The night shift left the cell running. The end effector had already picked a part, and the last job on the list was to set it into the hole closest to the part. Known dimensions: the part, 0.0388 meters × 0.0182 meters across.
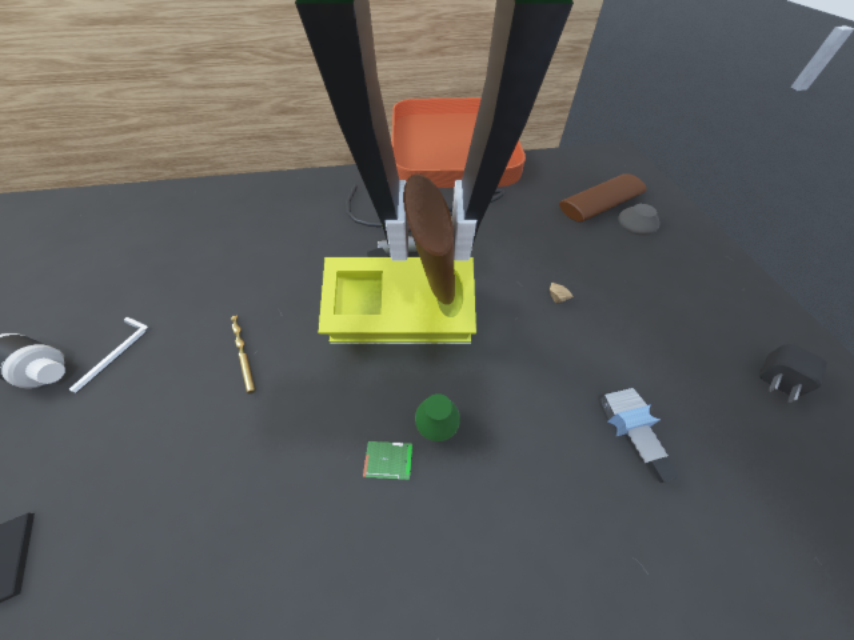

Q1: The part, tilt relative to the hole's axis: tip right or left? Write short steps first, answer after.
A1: Tip at [440, 280]
50 mm back along its center line: [436, 258]
If it were straight, that would be at [443, 248]
The difference has a component of 5.8 px left
At about 1.68 px/mm, that's 5.8 / 1.68 = 3.5 mm
Its tail end leans asin(3.5 / 50) = 4° that way, so its tip points right
Answer: right
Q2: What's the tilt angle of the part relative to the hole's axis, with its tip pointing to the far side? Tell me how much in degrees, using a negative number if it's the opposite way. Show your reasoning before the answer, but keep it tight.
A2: Tip at [440, 280]
50 mm back along its center line: [436, 258]
If it were straight, that would be at [443, 248]
The difference has a component of 11.1 px to the near side
At about 1.52 px/mm, that's 11.1 / 1.52 = 7.3 mm
Its tail end leans asin(7.3 / 50) = 8° that way, so its tip points to the far side
Answer: +8
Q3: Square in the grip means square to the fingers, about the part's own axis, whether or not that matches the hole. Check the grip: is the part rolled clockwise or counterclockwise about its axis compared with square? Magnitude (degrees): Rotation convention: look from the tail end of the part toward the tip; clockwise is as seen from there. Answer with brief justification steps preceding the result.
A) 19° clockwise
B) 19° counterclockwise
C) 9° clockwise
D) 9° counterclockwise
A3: Across its tip, its midline runs from [430, 284] to [450, 276]
Square in the fingers, that would run from [430, 280] to [451, 280]
So it's rolled about 19° counterclockwise
Answer: B
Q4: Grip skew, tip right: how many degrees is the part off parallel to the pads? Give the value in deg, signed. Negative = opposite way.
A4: +5
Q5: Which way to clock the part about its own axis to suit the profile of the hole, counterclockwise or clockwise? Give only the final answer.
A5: clockwise
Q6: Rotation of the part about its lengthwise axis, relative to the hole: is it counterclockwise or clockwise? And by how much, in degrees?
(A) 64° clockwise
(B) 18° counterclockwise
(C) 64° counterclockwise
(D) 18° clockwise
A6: B
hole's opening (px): [450, 292]
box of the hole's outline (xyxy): [436, 267, 463, 317]
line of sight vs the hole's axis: 21°
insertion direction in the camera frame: [0.00, 0.27, 0.96]
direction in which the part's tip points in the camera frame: [0.09, 0.14, 0.99]
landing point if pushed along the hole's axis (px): [439, 291]
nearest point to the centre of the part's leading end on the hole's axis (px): [452, 281]
